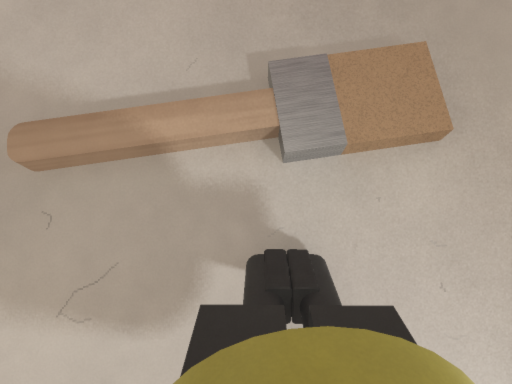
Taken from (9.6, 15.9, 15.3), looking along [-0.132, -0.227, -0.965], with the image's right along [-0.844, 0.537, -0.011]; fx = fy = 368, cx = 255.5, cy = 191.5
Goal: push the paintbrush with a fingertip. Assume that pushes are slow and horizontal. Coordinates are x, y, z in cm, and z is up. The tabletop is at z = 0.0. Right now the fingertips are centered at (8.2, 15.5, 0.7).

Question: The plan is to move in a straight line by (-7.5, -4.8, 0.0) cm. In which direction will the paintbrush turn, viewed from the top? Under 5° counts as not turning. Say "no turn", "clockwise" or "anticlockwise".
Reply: anticlockwise

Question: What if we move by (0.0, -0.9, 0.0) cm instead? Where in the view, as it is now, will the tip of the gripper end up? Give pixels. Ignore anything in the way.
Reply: (273, 245)

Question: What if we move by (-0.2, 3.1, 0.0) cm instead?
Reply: (337, 333)
